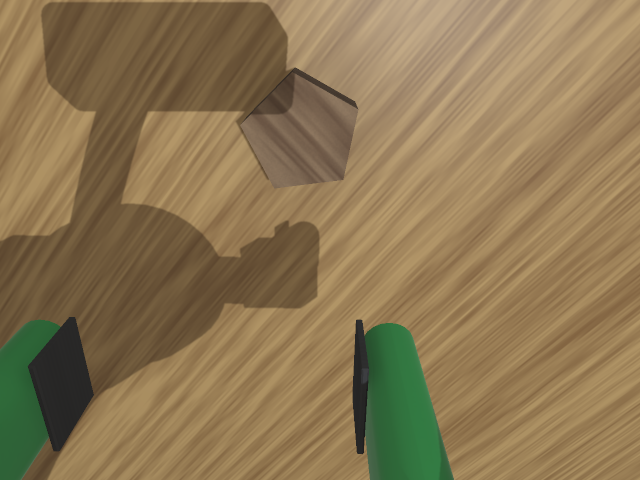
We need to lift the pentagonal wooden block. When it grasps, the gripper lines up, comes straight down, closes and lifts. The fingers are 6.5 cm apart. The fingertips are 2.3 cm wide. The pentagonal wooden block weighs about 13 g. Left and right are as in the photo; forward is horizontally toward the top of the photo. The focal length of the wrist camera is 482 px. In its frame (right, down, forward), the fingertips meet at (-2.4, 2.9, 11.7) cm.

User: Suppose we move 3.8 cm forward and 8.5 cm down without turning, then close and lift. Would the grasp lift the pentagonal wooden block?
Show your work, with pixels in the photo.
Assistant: Open fingertips: (166, 127) and (341, 129)
Their height above the table: 1.1 cm
Way in: a finger hits the pentagonal wooden block at (344, 164).
Answer: No.

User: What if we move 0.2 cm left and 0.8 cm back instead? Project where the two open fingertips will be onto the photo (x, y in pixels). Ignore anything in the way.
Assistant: (84, 383) and (345, 385)

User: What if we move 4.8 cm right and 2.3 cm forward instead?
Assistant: (278, 275) and (570, 278)

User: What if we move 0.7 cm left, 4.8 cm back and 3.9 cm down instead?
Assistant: (141, 395) and (323, 397)

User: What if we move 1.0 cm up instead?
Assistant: (65, 387) and (356, 389)

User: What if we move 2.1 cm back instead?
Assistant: (101, 421) and (351, 423)

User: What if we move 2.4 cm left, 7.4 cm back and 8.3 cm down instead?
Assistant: (146, 371) and (286, 372)
